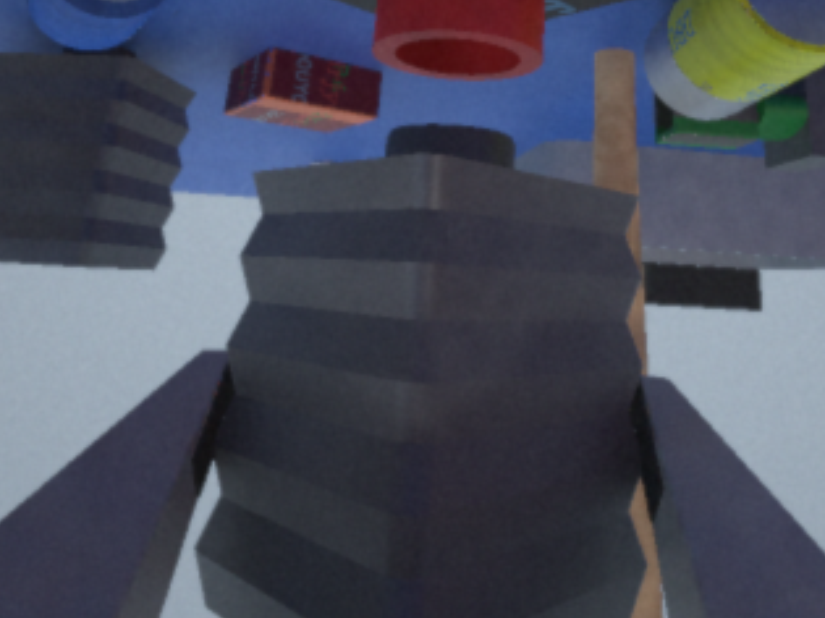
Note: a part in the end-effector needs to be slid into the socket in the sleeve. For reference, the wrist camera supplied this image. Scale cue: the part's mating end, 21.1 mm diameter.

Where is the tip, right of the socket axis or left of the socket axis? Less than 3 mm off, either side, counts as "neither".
neither
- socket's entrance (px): [457, 58]
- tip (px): [451, 136]
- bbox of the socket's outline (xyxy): [394, 38, 520, 75]
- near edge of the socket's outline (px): [458, 38]
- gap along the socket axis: 13.3 mm
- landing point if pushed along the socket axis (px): [456, 58]
